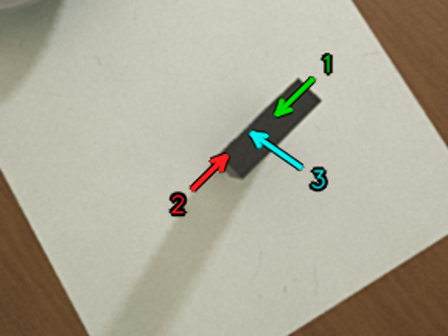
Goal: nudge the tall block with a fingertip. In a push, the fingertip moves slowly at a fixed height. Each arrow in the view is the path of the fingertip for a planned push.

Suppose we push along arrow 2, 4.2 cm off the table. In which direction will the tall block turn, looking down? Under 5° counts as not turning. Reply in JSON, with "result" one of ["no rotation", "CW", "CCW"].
{"result": "no rotation"}
